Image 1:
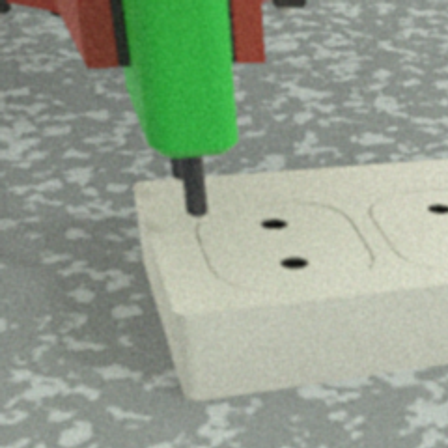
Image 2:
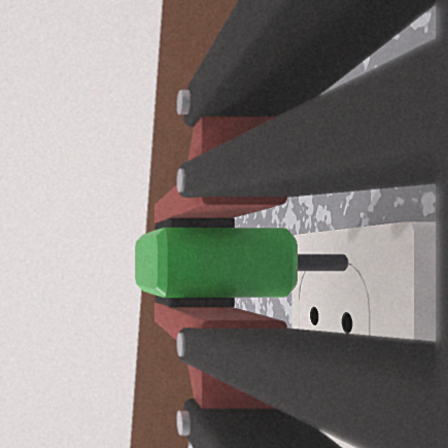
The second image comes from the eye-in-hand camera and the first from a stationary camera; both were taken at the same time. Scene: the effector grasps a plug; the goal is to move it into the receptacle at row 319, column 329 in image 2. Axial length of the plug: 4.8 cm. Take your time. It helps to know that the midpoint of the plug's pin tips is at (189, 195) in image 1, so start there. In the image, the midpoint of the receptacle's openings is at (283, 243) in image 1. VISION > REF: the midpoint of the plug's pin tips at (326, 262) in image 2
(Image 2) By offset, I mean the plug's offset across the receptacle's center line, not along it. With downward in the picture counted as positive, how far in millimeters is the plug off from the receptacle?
-16 mm
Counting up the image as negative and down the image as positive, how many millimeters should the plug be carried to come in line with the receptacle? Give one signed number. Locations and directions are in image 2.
+16 mm
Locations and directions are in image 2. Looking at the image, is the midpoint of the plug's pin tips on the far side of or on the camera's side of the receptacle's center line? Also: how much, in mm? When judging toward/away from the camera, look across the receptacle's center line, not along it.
camera's side, 13 mm
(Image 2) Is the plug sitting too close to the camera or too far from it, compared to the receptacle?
Too close
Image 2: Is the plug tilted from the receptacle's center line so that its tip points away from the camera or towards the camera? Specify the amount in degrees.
0.0°
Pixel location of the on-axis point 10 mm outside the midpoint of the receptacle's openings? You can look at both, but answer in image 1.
(281, 198)
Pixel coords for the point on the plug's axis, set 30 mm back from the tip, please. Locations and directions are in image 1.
(173, 49)
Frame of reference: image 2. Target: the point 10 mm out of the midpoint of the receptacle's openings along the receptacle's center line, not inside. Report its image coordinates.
(295, 319)
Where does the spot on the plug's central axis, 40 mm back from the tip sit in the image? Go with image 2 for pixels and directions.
(176, 262)
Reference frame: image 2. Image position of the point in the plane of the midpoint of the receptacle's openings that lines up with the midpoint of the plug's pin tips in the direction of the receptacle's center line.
(352, 262)
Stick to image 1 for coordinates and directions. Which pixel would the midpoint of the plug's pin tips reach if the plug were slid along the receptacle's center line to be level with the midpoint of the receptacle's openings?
(193, 225)
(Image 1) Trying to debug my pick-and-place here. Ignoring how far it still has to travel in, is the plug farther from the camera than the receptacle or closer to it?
Farther
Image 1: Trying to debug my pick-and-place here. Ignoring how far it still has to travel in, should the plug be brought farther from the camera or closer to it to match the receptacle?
Closer
